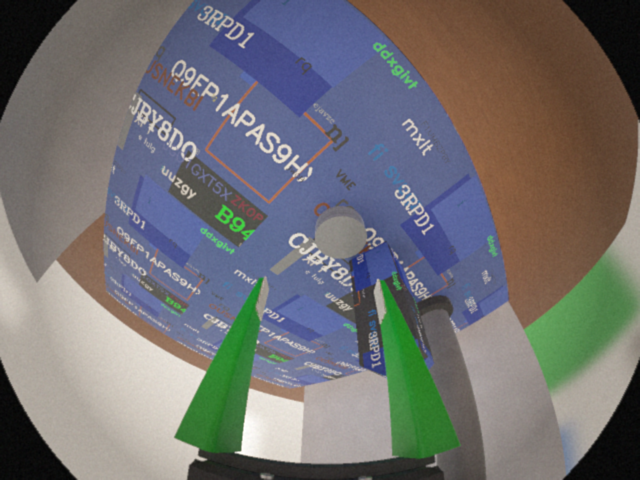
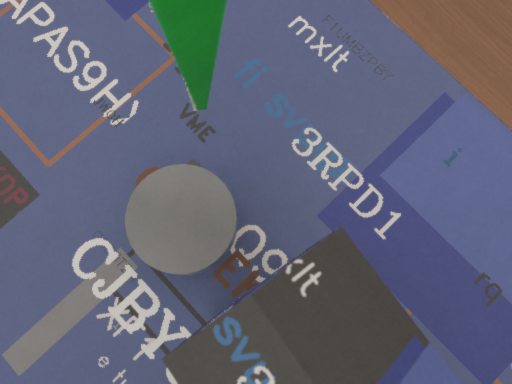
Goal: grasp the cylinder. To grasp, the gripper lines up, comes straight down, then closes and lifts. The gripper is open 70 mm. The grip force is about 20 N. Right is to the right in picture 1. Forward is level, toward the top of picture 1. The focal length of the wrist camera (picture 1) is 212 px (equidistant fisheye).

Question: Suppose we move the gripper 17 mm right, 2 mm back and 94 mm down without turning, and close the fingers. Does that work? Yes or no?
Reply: No

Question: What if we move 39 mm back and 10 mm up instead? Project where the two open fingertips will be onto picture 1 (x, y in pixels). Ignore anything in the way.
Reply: (274, 326) and (367, 328)

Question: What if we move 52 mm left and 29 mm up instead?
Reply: (184, 309) and (290, 323)
